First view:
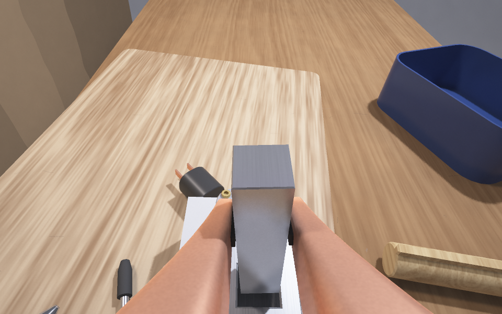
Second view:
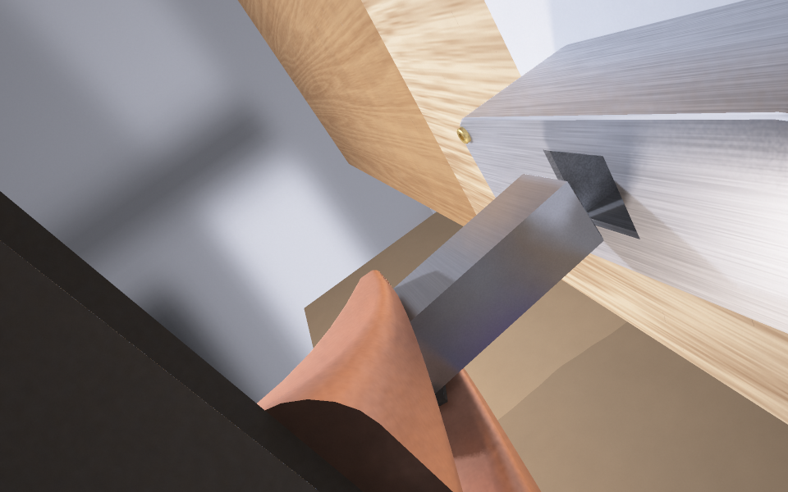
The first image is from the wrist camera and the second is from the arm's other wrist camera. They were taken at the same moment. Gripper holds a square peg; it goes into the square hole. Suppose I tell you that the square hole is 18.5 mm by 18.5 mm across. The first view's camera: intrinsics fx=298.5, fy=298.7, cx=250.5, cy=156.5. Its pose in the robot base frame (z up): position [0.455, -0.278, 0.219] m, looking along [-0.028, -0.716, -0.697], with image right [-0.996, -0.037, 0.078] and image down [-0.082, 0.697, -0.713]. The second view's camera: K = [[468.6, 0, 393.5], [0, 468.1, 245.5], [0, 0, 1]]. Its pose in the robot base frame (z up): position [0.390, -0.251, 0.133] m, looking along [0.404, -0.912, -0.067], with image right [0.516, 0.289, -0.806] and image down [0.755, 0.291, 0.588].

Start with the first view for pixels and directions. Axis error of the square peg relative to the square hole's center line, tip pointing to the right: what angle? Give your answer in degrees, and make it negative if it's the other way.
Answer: 5

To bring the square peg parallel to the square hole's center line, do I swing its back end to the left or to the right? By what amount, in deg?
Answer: 5° right

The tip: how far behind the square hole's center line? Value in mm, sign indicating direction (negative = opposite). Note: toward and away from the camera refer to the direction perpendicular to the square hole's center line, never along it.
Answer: 2.1

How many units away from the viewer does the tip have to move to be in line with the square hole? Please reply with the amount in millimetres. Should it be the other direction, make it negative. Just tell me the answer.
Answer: -2.1

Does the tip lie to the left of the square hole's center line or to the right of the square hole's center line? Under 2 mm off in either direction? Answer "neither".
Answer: neither

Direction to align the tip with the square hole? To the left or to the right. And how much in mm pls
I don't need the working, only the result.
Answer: 0.5 mm right

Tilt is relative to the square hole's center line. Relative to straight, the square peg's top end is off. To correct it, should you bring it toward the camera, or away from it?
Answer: away

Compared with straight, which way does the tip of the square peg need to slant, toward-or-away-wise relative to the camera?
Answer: Toward the camera
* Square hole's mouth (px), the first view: (258, 284)
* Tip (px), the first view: (259, 274)
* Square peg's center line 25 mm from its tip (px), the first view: (260, 247)
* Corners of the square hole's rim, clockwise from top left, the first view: (237, 264), (277, 265), (280, 306), (237, 306)
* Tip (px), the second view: (562, 204)
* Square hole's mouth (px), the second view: (588, 191)
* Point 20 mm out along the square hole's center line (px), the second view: (515, 246)
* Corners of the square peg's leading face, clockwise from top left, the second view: (524, 172), (568, 180), (605, 239), (558, 224)
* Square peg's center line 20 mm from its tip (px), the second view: (495, 265)
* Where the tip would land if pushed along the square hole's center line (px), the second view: (582, 190)
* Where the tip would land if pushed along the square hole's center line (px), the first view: (258, 279)

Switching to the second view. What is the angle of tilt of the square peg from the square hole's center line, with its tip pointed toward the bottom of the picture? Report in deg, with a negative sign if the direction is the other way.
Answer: -5

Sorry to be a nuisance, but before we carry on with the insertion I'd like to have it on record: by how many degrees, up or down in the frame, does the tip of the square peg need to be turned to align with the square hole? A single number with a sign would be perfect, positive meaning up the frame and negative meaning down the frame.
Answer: -5°
